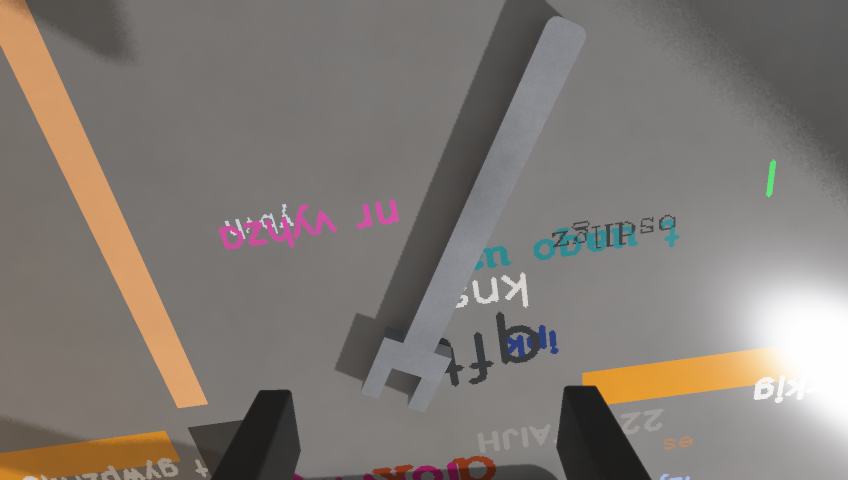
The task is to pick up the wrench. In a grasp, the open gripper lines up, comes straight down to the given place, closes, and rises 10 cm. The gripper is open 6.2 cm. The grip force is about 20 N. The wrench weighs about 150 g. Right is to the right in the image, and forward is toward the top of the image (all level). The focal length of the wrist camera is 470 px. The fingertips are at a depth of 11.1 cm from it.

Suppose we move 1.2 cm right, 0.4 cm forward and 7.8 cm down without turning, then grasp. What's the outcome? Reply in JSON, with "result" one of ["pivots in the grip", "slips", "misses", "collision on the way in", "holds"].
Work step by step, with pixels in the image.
Open fingertips: (376, 261) and (538, 258)
Their height above the table: 0.5 cm
Way in: clear.
The fingers overlap it by 0.3 cm from their tips.
Width at the pads: 2.1 cm
Once gripped, the pads press on it head-on.
Weight: about 150 g
Center of mass: (458, 257), 0.1 cm horizontally from the middle of where it's gripped
The pads can hold that.
Answer: {"result": "holds"}
